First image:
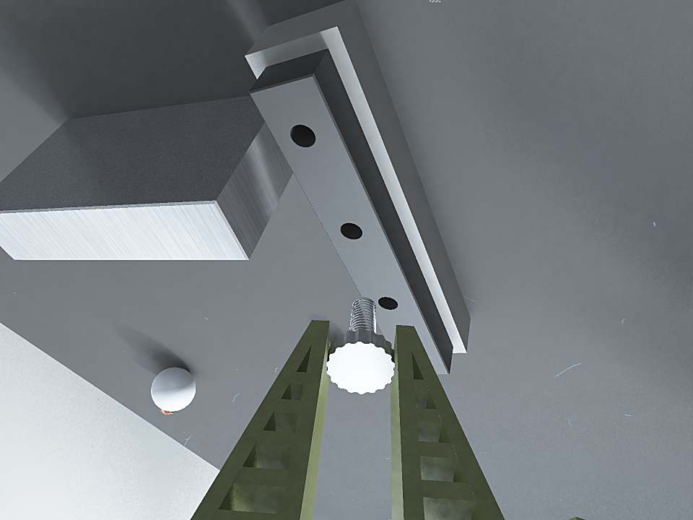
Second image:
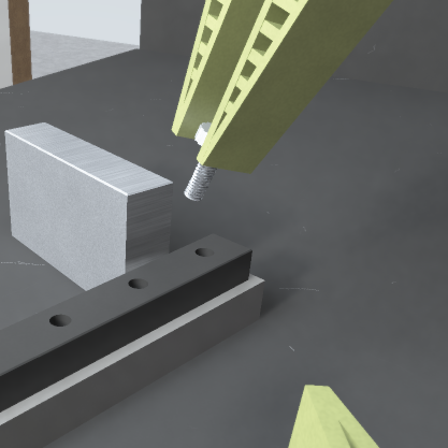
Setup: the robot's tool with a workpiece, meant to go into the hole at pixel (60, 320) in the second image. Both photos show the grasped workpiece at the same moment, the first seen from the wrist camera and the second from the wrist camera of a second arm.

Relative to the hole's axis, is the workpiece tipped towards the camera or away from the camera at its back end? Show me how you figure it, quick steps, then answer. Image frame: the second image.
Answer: Leading end at (192, 196)
10 mm back along its center line: (206, 168)
If it were straight, that would be at (195, 165)
The difference has a component of 0.6 px towards the camera
At about 1.21 px/mm, that's 0.6 / 1.21 = 0.5 mm
Its back end leans asin(0.5 / 10) = 3° that way, so its leading end points away from the camera
Final answer: Towards

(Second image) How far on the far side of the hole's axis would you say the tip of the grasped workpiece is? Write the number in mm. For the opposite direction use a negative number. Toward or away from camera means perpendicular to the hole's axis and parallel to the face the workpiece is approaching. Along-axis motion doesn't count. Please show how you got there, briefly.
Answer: The second image: leading end at (192, 196), hole at (60, 320)
The first image: leading end at (363, 306), hole at (388, 303)
Let g be the gap along the axis, d the offset away from the second image's camera, and s the offset to the right in the second image
s ≈ 40.3 mm
In the second image it looks 37.1 mm out along the axis: 0.84 g + 0.55 d - 0.06 s = 37.1
In the first image it looks -5.4 mm across the axis (right is positive): -0.95 d + 0.3 s = -5.4
Solving: g = 35.0 mm, d = 18.4 mm
Final answer: 18.4

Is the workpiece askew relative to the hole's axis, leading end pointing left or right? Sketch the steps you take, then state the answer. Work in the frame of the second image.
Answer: Leading end at (192, 196)
10 mm back along its center line: (206, 168)
If it were straight, that would be at (195, 165)
The difference has a component of 11.3 px right
At about 3.36 px/mm, that's 11.3 / 3.36 = 3.4 mm
Its back end leans asin(3.4 / 10) = 20° that way, so its leading end points left
Final answer: Left

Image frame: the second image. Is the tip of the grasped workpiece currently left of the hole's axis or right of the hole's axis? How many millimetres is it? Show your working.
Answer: Leading end at (192, 196), hole at (60, 320)
Gap along the axis ≈ 35.5 mm
Pushed straight in, it lands at (184, 294)
Its miss has a component of 123.3 px right
Scale that way ≈ 3.06 px/mm
Offset = 123.3 / 3.06 = 40.3 mm
Final answer: 40.3 mm right
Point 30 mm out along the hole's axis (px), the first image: (369, 378)
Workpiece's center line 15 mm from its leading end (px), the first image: (361, 347)
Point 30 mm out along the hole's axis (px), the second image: (57, 235)
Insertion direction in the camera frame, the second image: [0.02, 0.86, 0.51]
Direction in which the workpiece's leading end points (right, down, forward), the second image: [-0.31, 0.77, 0.56]
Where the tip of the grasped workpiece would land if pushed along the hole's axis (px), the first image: (391, 209)
